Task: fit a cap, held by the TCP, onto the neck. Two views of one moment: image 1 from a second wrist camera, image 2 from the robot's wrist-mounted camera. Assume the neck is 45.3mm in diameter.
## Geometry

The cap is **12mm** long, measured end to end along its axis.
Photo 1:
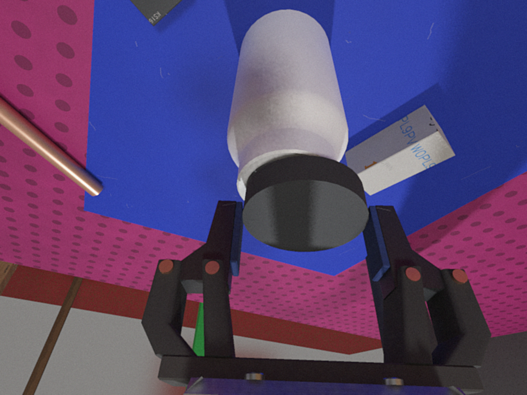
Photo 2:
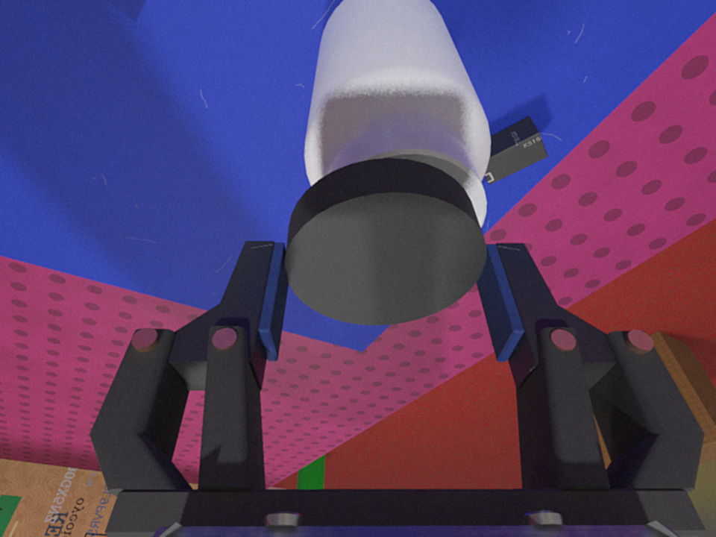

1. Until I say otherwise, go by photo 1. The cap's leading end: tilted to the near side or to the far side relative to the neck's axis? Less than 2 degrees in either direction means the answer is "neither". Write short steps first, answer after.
If it were straight, the cap would be seen about 52° from end-on
It's seen about 51° from end-on
Its back end leans 52 - 51 = 1° to the near side, so its leading end points to the far side
Final answer: neither
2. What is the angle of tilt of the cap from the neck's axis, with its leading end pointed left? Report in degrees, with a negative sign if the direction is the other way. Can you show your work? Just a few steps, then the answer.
Leading end at (303, 197)
10 mm back along its center line: (303, 217)
If it were straight, that would be at (304, 217)
The difference has a component of 0.8 px left
At about 2.47 px/mm, that's 0.8 / 2.47 = 0.3 mm
Its back end leans asin(0.3 / 10) = 2° that way, so its leading end points right
Final answer: -2
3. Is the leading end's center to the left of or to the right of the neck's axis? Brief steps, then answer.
Leading end at (303, 197), neck at (288, 188)
Gap along the axis ≈ 5.2 mm
Pushed straight on, it lands at (302, 188)
Its miss has a component of 14.7 px right
Scale that way ≈ 2.28 px/mm
Offset = 14.7 / 2.28 = 6.4 mm
Final answer: Right
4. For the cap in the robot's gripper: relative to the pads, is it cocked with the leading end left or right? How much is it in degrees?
Right, 2 degrees
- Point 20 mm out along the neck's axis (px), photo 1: (289, 227)
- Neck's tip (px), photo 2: (403, 222)
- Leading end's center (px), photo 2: (381, 236)
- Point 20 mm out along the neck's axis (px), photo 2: (410, 277)
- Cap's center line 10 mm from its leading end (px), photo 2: (384, 264)
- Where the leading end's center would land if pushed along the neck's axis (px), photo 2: (380, 223)
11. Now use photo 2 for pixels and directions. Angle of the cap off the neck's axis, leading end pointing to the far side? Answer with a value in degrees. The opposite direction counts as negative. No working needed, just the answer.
-2
